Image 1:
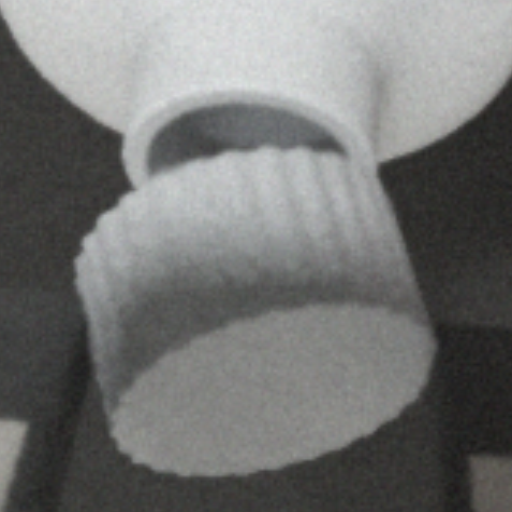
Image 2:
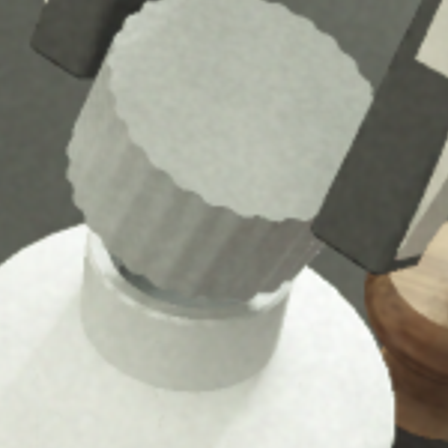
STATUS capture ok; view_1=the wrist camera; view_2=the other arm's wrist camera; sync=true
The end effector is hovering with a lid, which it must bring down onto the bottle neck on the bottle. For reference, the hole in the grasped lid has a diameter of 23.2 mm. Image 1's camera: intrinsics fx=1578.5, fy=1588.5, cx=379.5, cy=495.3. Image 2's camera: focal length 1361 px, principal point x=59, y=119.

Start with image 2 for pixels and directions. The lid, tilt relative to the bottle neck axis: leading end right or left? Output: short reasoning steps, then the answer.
Leading end at x=196, y=184
10 mm back along its center line: x=232, y=124
If it were straight, that would be at x=210, y=104
The difference has a component of 25.2 px right
At about 10.67 px/mm, that's 25.2 / 10.67 = 2.4 mm
Its tail end leans asin(2.4 / 10) = 14° that way, so its leading end points left
Final answer: left
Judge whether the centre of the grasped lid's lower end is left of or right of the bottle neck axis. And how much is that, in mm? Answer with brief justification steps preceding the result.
Leading end at x=196, y=184, bottle neck at x=192, y=245
Gap along the axis ≈ 8.0 mm
Pushed straight on, it lands at x=186, y=242
Its miss has a component of 5.5 px left
Scale that way ≈ 9.77 px/mm
Offset = 5.5 / 9.77 = 0.6 mm
Final answer: 0.6 mm left
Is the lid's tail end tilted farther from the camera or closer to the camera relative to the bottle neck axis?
closer
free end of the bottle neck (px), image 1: x=250, y=171
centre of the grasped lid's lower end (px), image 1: x=235, y=249
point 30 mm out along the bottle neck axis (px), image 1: x=222, y=488
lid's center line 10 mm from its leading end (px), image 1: x=264, y=352
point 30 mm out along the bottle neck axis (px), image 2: x=233, y=0
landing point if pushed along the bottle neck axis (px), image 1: x=242, y=171
